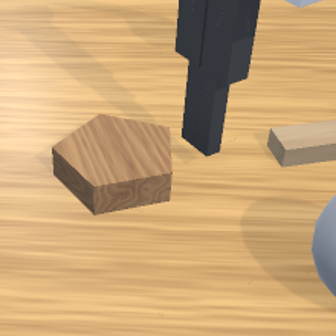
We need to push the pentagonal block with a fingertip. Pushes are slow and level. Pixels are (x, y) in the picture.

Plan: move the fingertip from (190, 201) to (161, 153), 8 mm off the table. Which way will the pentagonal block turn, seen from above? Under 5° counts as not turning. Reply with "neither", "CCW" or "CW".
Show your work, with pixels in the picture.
In the picture, it goes mostly up.
The center of mass is at (117, 162).
The push's line passes right of the center of mass.
Pushing up, right of the center of mass, turns it counterclockwise.
Answer: CCW
